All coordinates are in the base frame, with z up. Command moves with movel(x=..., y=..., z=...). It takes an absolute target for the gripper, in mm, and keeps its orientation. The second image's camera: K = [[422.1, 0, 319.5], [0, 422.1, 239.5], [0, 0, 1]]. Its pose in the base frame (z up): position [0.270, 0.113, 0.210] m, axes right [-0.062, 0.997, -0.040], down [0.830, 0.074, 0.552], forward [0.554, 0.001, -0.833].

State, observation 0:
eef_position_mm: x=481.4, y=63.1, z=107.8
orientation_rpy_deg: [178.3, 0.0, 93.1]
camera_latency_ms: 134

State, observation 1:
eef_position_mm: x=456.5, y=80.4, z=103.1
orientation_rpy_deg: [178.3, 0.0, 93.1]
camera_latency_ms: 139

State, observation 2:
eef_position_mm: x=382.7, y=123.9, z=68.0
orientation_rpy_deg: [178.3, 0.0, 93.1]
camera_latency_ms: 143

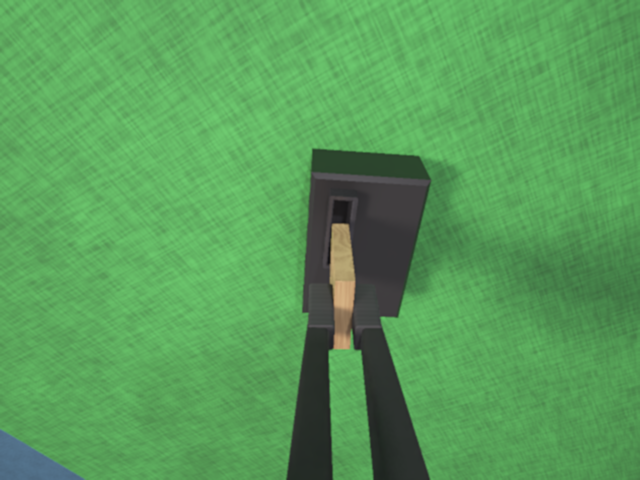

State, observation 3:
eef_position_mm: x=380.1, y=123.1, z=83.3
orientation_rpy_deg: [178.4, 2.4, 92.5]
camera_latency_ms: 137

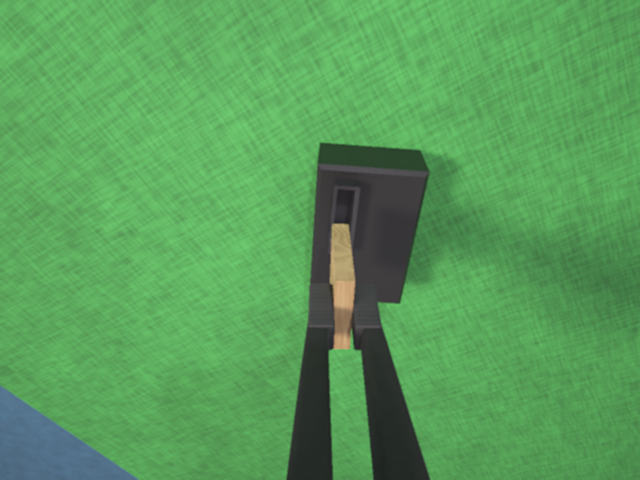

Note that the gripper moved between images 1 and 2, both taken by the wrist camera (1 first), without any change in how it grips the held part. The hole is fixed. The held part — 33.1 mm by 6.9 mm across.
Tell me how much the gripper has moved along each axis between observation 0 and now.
x=-101.3, y=60.0, z=-24.5
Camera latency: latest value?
137 ms
